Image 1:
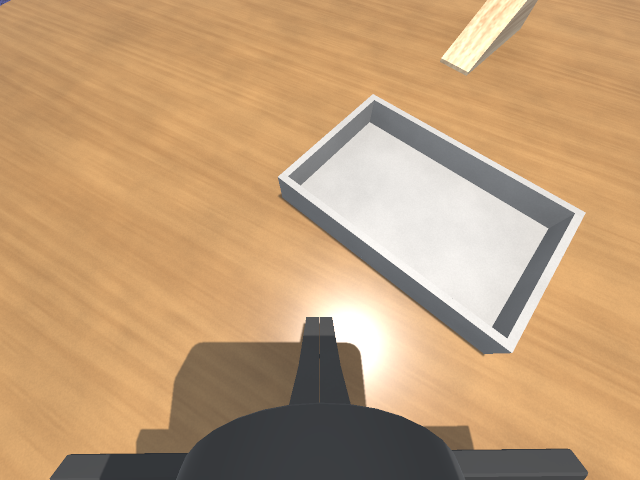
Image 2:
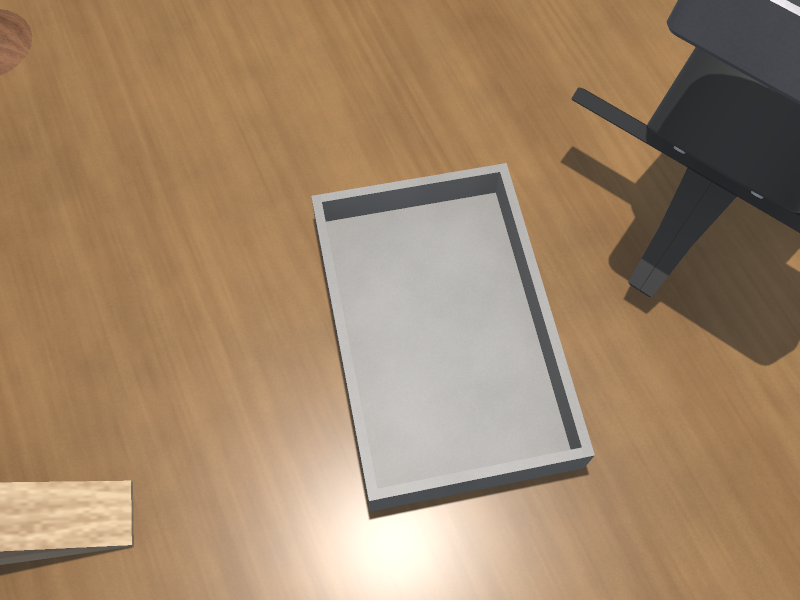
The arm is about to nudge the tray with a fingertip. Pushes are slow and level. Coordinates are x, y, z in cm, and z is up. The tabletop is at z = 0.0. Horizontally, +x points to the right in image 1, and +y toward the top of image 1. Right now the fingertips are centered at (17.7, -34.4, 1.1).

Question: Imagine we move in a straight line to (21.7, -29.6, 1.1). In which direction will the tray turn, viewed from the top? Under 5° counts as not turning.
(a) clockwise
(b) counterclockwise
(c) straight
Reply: c

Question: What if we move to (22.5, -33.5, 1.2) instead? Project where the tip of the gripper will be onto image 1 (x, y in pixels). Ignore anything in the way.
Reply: (421, 303)

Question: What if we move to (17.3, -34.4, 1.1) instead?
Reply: (311, 323)
